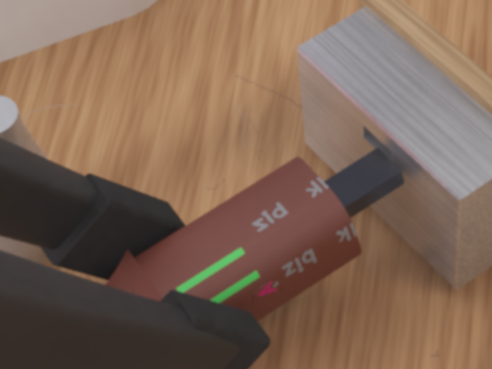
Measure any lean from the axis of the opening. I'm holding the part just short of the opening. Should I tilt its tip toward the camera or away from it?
Away from the camera.
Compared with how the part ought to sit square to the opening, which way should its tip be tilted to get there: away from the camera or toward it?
Away from the camera
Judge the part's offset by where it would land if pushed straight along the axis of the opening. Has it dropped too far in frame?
Yes
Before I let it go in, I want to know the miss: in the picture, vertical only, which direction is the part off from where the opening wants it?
Down
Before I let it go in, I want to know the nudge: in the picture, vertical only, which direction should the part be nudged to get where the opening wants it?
Up
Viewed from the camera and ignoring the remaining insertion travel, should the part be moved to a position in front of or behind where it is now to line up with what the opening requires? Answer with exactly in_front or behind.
behind
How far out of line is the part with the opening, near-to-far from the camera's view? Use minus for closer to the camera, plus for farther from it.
-2.0 mm
